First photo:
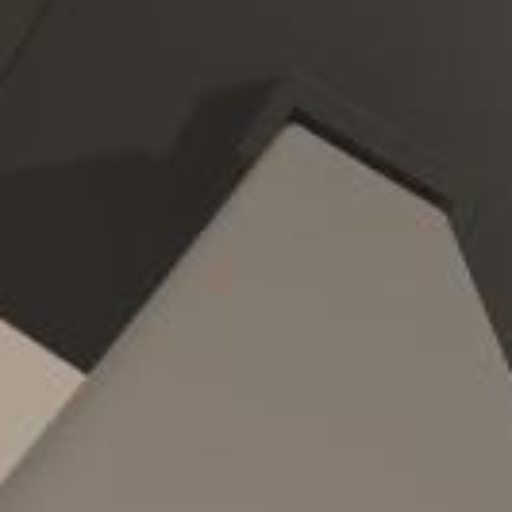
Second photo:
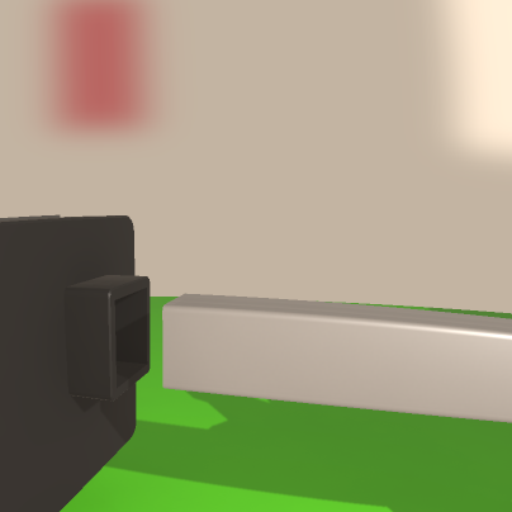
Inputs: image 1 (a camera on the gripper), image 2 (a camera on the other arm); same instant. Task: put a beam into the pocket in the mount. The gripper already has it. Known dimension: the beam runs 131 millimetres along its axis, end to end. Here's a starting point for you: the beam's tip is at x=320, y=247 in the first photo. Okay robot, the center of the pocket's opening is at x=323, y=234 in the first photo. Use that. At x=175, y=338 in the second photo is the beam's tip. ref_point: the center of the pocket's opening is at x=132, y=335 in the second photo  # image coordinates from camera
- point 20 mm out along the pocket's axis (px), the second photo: x=209, y=341
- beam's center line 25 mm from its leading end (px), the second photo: x=276, y=346
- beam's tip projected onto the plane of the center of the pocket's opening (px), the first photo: x=323, y=233
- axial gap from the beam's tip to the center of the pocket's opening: 11.4 mm
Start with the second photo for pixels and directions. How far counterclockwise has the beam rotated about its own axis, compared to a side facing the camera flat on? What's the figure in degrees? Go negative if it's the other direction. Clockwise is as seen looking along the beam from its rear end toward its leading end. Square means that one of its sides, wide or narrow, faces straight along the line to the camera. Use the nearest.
14
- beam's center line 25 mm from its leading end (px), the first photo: x=311, y=288
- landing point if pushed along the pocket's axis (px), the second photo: x=132, y=335
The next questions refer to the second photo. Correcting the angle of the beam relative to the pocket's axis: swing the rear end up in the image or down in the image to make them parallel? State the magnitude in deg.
1° down
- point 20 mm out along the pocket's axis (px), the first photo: x=317, y=260
